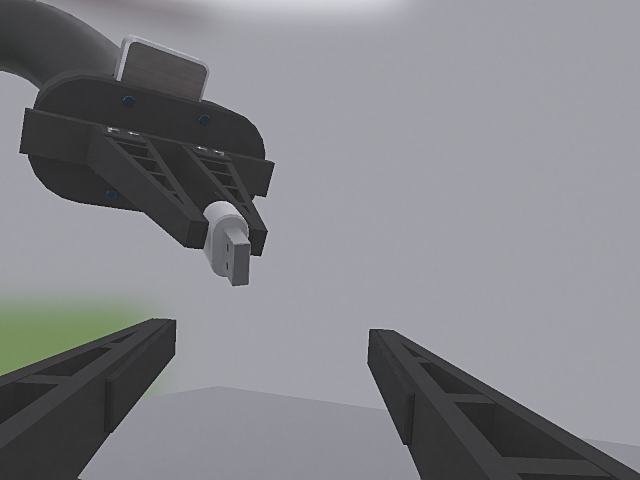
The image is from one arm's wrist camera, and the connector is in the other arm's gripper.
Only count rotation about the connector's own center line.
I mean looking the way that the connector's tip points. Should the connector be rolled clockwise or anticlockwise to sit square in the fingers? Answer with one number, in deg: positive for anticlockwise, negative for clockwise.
+13

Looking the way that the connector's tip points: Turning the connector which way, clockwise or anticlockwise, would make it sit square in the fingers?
Anticlockwise
